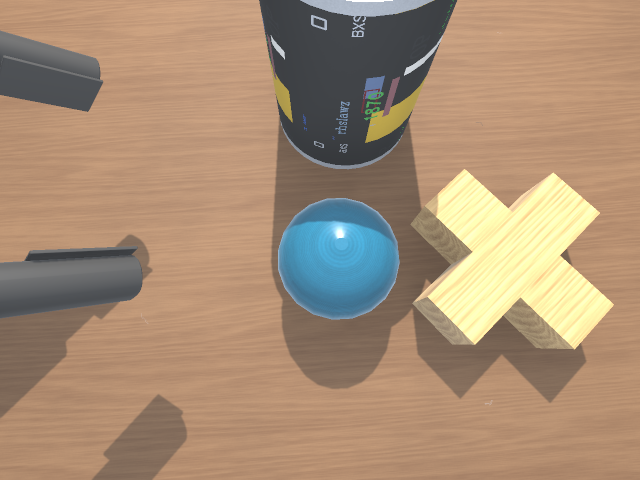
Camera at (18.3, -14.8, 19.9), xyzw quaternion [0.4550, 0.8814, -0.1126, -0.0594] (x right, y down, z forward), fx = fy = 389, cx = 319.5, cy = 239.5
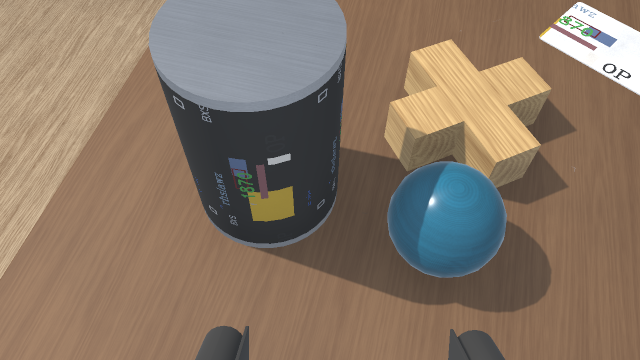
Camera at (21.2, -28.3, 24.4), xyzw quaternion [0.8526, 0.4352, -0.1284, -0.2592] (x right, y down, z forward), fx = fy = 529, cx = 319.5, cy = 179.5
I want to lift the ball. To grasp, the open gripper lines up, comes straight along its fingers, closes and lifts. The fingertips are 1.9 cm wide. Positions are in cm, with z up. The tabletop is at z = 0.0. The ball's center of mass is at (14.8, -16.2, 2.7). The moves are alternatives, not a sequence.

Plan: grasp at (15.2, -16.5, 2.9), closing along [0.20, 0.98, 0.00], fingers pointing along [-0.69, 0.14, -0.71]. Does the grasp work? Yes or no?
Yes

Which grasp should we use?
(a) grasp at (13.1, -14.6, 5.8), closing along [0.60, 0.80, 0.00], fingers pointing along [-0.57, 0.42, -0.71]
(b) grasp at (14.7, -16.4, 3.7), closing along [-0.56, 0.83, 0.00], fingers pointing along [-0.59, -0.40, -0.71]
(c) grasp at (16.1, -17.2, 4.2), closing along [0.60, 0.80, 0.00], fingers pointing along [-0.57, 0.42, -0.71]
(b)

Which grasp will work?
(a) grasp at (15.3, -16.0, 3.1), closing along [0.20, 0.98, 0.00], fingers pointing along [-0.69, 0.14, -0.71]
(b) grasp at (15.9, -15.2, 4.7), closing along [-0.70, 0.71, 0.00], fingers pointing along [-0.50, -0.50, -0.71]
(a)

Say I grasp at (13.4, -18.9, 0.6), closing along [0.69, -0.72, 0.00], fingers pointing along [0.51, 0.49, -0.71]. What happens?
A finger hits the can on the way in.

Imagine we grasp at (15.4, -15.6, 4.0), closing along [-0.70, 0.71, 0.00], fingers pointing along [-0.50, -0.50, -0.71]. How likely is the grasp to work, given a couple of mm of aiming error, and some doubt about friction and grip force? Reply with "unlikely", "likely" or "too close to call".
too close to call
